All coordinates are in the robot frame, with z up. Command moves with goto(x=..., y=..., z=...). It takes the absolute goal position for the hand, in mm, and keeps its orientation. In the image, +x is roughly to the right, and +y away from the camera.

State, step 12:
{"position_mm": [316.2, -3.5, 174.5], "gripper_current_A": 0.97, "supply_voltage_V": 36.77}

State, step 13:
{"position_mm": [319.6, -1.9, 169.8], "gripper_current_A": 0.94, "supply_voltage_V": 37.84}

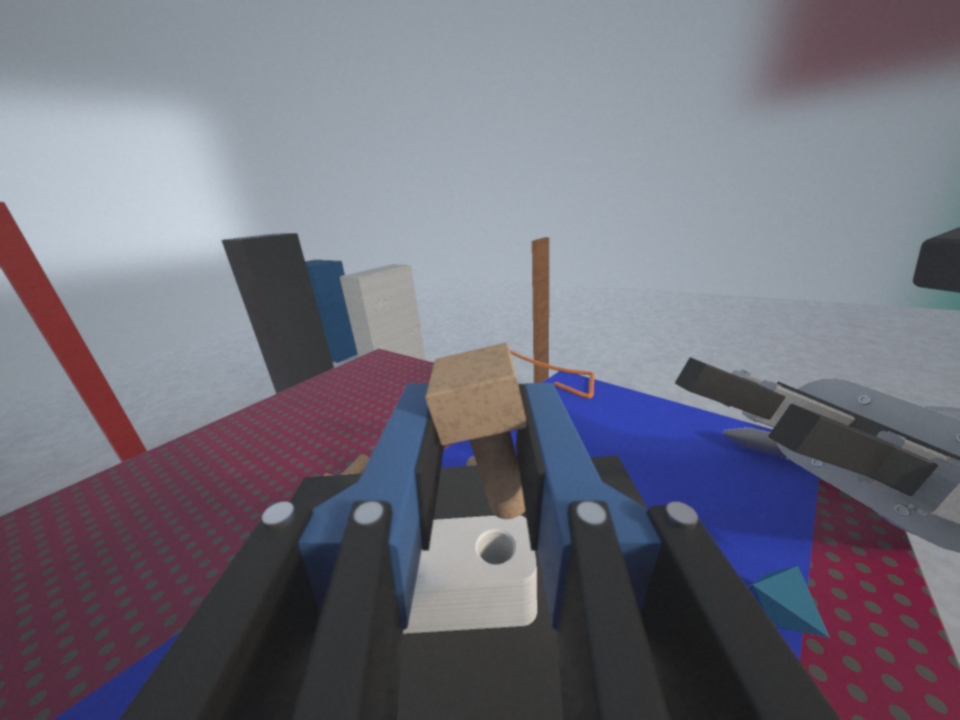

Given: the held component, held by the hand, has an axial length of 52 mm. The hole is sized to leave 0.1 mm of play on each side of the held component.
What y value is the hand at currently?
-1.9 mm

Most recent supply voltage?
37.84 V

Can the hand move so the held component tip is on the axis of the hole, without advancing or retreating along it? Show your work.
Now at [319.6, -1.9, 169.8]
Move by [-5.5, -0.4, 0.0]
x: 319.6 - 5.5 = 314.1
y: -1.9 - 0.4 = -2.3
z: 169.8 + 0.0 = 169.8
So: goto(x=314.1, y=-2.3, z=169.8)

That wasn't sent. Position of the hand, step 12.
[316.2, -3.5, 174.5]

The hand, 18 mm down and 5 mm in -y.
goto(x=319.6, y=-6.9, z=151.8)
